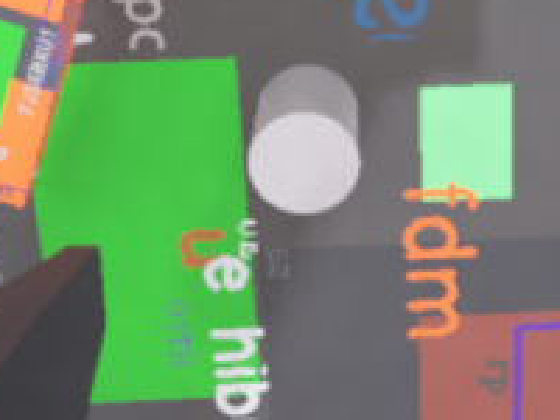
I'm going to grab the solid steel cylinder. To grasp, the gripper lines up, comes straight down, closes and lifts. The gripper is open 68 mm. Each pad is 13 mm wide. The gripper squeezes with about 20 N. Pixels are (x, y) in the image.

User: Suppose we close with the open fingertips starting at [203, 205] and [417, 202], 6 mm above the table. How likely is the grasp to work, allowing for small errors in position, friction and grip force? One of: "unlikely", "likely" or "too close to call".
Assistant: unlikely
